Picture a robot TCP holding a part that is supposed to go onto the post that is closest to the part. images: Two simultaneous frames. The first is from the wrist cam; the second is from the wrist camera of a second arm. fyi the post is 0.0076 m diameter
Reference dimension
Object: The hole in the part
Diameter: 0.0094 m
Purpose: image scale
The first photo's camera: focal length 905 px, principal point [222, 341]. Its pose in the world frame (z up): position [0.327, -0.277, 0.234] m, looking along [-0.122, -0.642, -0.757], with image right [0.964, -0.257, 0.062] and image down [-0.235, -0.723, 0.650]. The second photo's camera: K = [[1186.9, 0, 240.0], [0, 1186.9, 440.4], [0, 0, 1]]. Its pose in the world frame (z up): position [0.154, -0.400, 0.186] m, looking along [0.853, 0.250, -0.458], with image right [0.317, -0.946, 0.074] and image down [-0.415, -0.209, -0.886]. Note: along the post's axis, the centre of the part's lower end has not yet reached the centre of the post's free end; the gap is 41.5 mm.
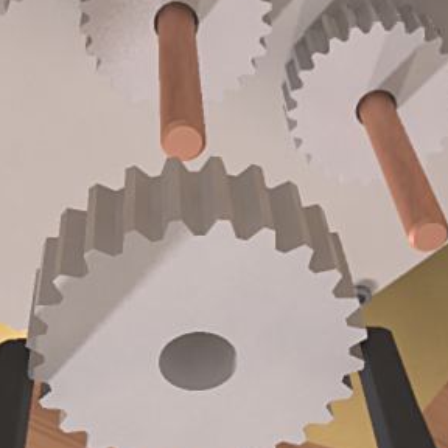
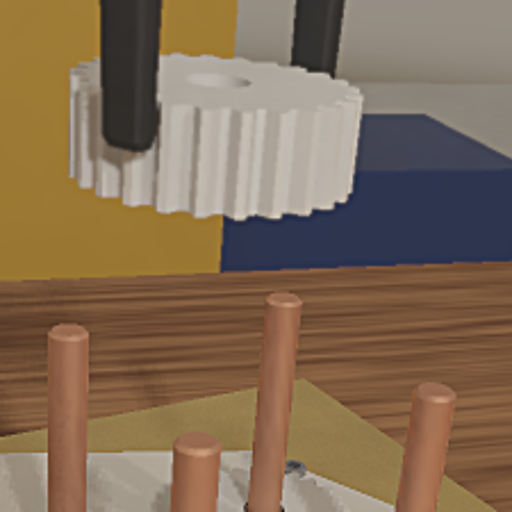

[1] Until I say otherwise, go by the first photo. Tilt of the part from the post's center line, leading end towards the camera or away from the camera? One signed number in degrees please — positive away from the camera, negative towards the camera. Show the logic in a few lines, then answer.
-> If it were straight, the part would be seen about 38° from end-on
It's seen about 38° from end-on
Its rear end leans 38 - 38 = 0°
=> 0
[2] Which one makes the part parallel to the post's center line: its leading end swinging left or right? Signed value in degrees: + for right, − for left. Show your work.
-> Leading end at [193, 293]
10 mm back along its center line: [197, 344]
If it were straight, that would be at [196, 343]
The difference has a component of 0.6 px right
At about 8.34 px/mm, that's 0.6 / 8.34 = 0.1 mm
Its rear end leans asin(0.1 / 10) = 1° that way, so its leading end points left
=> 1
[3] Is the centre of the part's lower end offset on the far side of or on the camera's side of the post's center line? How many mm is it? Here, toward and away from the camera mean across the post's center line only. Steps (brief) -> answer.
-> The first photo: leading end at [193, 293], post at [183, 143]
The second photo: leading end at [210, 177], post at [197, 440]
Let g be the gap along the axis, d the offset away from the first photo's camera, and s the offset to the right in the first photo
s ≈ 0.1 mm
In the first photo it looks 18.9 mm out along the axis: 0.47 g + 0.88 d = 18.9
In the second photo it looks 37.1 mm out along the axis: 0.89 g - 0.24 d + 0.39 s = 37.1
Solving: g = 41.5 mm, d = -0.7 mm
=> camera's side, 0.7 mm
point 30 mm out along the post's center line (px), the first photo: [190, 247]
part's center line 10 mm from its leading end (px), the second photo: [215, 105]
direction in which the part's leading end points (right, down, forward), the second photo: [-0.08, 0.89, 0.45]
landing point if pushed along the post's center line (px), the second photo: [193, 438]
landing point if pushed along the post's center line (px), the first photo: [183, 138]
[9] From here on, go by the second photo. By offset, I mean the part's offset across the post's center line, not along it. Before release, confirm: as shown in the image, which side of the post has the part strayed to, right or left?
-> Left
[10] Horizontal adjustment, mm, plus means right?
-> 0.7 mm
